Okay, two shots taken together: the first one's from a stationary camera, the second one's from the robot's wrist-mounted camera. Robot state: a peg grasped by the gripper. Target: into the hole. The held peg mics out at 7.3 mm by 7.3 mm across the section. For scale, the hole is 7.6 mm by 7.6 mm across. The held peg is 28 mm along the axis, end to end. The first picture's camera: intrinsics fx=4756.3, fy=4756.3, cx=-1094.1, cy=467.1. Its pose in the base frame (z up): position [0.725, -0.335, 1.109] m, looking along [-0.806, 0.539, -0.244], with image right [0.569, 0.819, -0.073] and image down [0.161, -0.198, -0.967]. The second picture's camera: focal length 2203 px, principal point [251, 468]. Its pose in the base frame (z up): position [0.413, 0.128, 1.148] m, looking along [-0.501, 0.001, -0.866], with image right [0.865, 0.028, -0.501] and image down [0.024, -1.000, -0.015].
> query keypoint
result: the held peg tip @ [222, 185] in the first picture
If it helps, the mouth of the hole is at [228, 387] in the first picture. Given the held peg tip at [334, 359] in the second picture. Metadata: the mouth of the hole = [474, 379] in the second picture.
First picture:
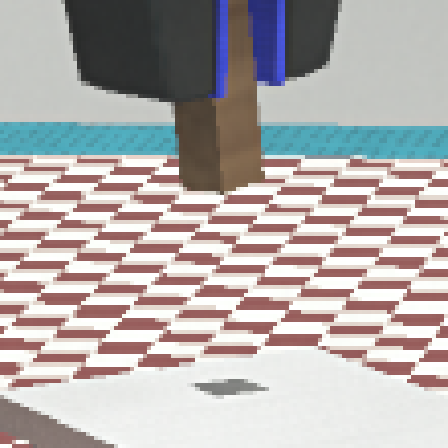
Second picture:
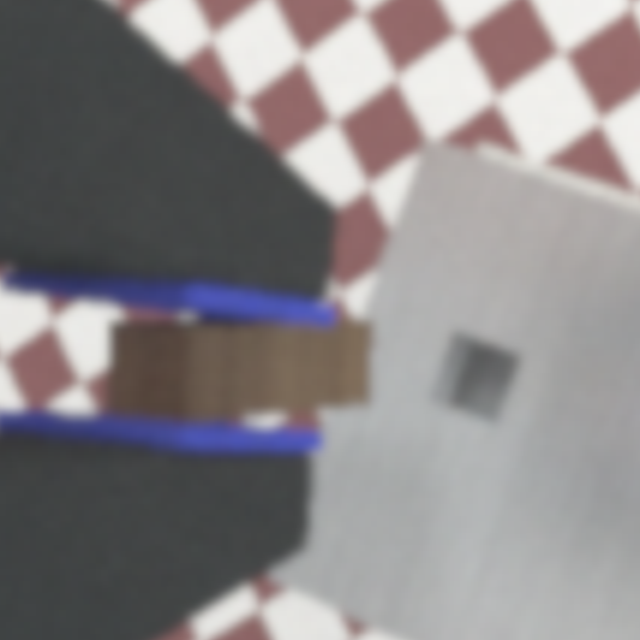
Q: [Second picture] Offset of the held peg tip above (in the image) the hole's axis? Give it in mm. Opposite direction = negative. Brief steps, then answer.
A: Tip at [334, 359], hole at [474, 379]
Gap along the axis ≈ 26.4 mm
Pushed straight in, it lands at [463, 375]
Its miss has a component of 2.8 px toward the top of the picture
Scale that way ≈ 10.39 px/mm
Offset = 2.8 / 10.39 = 0.3 mm
So: 0.3

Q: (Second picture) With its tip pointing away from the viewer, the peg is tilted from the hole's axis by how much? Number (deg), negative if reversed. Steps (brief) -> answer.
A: If it were straight, the peg would be seen about 28° from end-on
It's seen about 30° from end-on
Its rear end leans 30 - 28 = 2° away from the viewer, so its tip points toward the viewer
So: -2

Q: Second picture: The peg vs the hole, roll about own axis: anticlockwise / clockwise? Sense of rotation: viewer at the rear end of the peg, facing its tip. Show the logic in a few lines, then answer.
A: Across its tip, its midline runs from [332, 401] to [336, 316]
Matched to the hole, that would run from [321, 399] to [346, 319]
So it's rolled about 16° anticlockwise
So: anticlockwise
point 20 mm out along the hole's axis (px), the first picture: [228, 235]
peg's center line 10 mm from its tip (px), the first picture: [215, 109]
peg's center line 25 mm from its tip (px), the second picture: [170, 370]
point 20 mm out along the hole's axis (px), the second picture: [379, 368]
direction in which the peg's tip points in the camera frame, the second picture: [0.53, -0.08, 0.85]
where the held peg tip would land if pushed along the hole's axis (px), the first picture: [223, 385]
